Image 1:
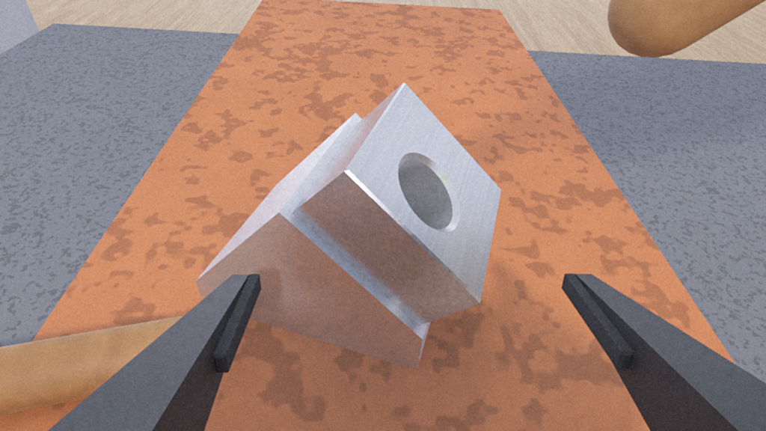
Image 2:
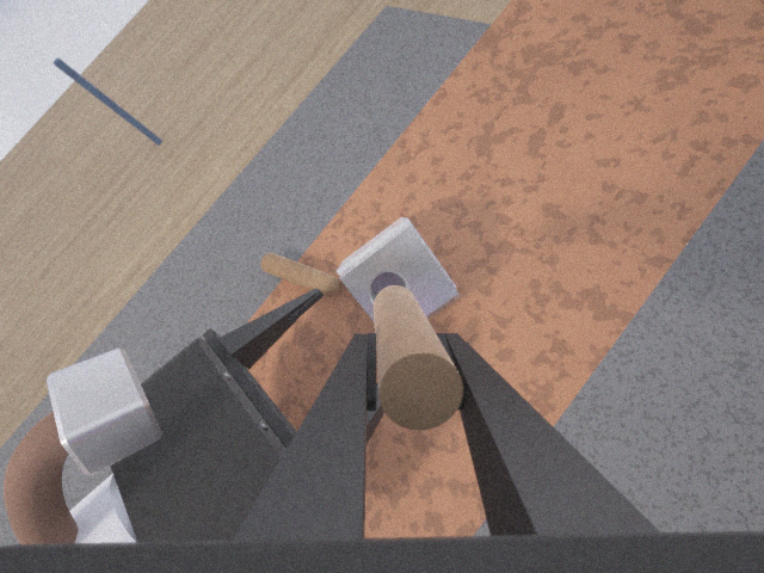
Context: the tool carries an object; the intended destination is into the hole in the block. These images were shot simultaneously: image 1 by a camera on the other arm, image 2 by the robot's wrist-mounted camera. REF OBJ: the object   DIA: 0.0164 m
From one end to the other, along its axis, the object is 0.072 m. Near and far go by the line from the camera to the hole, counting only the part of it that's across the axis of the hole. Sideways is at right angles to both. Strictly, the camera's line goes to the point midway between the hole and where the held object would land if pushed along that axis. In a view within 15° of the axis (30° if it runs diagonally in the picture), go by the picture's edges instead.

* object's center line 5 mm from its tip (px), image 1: (642, 19)
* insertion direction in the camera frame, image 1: [-0.66, 0.42, 0.63]
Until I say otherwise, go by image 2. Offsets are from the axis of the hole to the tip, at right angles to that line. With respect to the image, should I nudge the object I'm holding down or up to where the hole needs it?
down
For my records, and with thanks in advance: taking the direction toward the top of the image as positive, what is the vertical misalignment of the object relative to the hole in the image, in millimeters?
+6.1 mm
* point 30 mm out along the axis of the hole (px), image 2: (391, 304)
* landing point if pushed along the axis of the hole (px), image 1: (420, 169)
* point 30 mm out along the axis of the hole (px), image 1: (535, 125)
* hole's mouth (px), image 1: (430, 191)
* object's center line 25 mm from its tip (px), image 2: (399, 320)
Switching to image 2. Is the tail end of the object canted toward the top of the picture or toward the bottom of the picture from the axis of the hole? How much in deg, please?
0°
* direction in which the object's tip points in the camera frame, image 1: [-0.67, 0.42, 0.61]
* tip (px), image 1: (614, 38)
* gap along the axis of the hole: 49.7 mm
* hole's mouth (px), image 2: (388, 290)
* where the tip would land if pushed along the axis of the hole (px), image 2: (388, 279)
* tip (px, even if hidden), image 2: (393, 301)
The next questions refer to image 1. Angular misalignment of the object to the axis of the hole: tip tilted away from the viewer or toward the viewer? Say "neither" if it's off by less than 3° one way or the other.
neither
